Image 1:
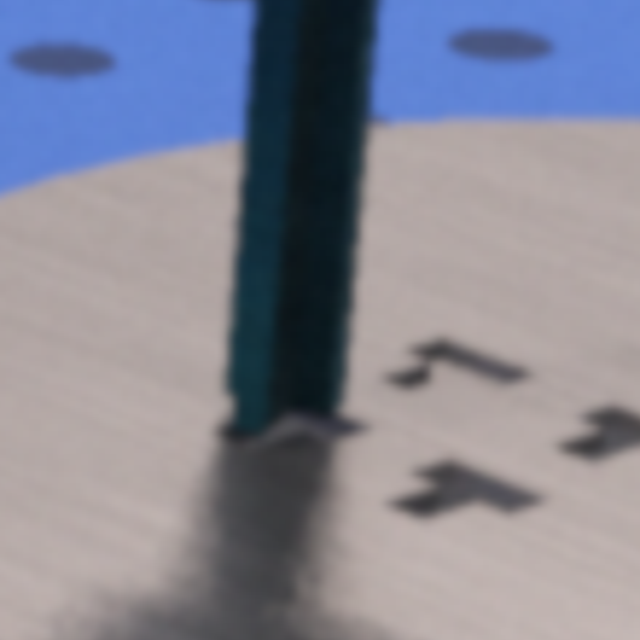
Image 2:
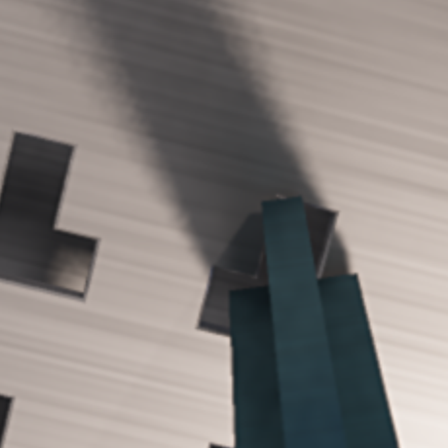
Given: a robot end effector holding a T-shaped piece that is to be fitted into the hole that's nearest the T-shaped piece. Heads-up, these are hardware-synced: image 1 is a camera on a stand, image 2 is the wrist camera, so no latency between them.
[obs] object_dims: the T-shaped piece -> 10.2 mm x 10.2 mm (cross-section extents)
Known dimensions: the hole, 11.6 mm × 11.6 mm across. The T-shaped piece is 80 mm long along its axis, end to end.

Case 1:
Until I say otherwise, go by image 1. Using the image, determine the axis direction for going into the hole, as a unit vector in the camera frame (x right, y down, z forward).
[-0.01, 0.93, 0.38]
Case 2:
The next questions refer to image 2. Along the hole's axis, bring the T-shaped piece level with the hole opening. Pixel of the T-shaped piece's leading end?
[289, 256]
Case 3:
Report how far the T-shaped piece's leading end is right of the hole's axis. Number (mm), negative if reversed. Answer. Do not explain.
+0.5
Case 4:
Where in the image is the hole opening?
[288, 275]
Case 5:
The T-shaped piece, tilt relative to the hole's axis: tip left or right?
right
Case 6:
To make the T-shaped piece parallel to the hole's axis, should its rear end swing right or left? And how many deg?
right, 2.0°
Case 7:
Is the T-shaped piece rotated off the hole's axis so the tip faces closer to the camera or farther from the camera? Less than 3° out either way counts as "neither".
neither
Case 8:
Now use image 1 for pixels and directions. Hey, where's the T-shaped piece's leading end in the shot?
[269, 416]
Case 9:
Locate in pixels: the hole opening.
[278, 424]
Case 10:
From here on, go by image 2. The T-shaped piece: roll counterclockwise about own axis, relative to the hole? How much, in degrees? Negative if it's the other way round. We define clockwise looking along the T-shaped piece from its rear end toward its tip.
+23.0
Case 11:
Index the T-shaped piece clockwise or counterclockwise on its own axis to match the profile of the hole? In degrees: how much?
clockwise, 23.0°
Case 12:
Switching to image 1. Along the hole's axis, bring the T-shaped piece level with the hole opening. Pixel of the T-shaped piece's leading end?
[268, 429]
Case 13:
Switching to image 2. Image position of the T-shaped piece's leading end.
[290, 260]
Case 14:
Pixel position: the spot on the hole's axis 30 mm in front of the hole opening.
[321, 395]
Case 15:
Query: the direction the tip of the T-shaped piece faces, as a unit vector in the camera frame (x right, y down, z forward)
[-0.04, -0.33, 0.94]
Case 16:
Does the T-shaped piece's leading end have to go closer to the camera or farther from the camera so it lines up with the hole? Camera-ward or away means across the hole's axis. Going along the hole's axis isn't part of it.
farther
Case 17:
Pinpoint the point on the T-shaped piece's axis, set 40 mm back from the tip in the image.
[312, 421]
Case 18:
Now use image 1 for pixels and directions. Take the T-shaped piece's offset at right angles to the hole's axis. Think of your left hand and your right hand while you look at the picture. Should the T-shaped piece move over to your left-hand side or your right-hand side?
It should move over to the right-hand side.
